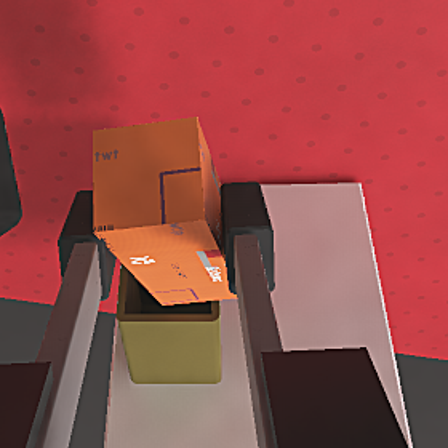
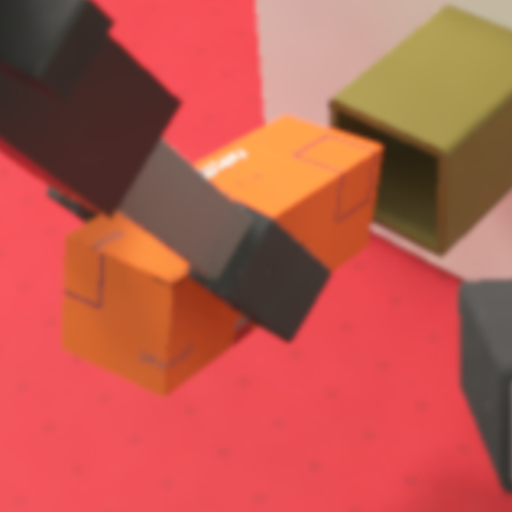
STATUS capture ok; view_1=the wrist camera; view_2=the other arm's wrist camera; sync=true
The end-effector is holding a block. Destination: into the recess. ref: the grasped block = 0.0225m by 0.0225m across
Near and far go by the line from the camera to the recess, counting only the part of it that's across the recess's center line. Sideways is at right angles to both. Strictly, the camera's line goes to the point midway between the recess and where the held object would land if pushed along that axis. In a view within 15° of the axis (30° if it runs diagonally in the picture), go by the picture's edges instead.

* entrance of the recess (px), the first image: [169, 276]
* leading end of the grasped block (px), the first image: [198, 262]
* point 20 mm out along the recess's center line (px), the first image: [164, 237]
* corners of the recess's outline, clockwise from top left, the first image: [130, 241], [210, 240], [211, 314], [124, 314]
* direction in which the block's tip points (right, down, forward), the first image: [0.18, 0.44, 0.88]
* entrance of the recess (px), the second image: [386, 178]
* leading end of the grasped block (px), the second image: [326, 180]
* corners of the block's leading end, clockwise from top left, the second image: [285, 114], [382, 146], [368, 246], [275, 211]
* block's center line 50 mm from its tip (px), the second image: [183, 271]
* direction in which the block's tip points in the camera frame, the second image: [0.58, -0.31, 0.75]
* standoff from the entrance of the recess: 8 mm
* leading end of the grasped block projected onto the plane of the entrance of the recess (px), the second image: [351, 159]
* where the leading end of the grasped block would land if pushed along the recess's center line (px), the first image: [199, 277]

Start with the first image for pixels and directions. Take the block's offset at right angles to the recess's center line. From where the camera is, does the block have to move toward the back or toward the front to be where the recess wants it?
back

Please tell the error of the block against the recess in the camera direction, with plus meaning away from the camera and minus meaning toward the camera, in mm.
-1 mm

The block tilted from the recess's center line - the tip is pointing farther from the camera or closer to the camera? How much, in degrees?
farther, 17.4°

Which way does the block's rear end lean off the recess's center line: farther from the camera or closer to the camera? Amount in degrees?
closer, 17.4°

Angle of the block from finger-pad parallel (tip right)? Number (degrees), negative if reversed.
7.6

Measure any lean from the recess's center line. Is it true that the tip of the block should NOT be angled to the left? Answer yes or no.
no
